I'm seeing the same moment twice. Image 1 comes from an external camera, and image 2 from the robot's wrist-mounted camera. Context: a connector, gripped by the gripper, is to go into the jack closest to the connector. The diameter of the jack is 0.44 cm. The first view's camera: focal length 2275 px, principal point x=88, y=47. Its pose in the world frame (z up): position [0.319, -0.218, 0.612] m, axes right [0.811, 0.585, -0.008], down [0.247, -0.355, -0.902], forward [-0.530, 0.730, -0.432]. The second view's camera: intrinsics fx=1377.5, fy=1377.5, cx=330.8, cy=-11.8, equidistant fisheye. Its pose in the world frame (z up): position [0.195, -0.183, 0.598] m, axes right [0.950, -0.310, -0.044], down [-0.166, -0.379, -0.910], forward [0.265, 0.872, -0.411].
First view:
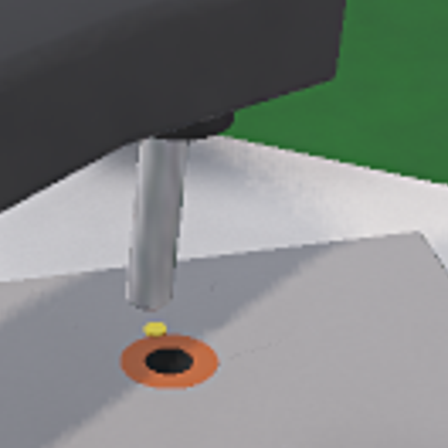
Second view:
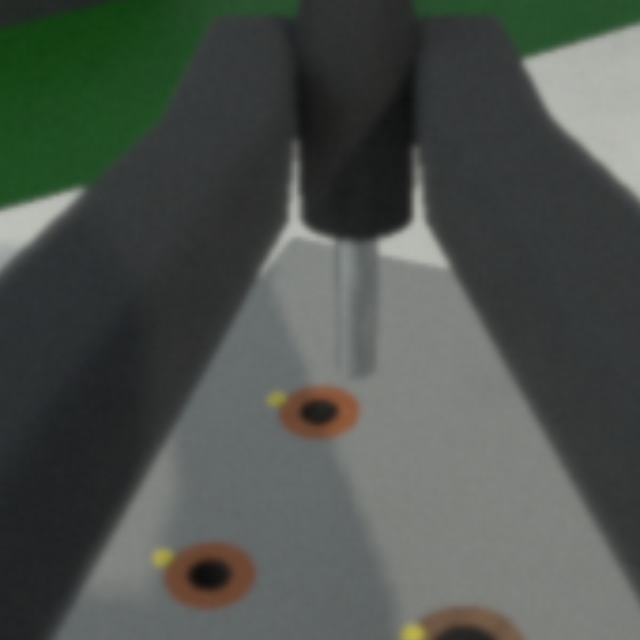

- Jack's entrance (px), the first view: x=169, y=361
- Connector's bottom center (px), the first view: x=148, y=302
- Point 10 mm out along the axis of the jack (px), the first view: x=170, y=264
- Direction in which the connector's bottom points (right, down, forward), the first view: [-0.08, 0.91, 0.41]
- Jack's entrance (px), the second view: x=319, y=412
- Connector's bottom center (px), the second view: x=356, y=370
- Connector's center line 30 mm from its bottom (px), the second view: x=356, y=95
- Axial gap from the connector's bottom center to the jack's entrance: 10.5 mm
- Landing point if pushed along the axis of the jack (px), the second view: x=360, y=446
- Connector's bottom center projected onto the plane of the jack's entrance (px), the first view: x=147, y=405
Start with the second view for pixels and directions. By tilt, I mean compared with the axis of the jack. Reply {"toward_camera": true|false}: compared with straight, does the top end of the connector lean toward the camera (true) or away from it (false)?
{"toward_camera": false}
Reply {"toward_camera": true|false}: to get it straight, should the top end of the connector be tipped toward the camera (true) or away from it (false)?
{"toward_camera": true}
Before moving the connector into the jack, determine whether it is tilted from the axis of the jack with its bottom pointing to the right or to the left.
Left
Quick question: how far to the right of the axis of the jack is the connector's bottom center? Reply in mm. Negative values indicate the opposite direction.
4.1
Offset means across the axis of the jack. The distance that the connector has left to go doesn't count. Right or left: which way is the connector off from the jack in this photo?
It's off to the right.
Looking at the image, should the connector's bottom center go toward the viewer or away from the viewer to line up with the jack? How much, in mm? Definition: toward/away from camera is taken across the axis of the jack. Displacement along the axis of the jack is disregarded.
Away, 5.8 mm
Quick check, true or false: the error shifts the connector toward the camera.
True
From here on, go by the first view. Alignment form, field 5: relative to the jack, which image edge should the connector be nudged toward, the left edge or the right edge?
Right edge
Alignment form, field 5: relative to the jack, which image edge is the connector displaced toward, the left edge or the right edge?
Left edge
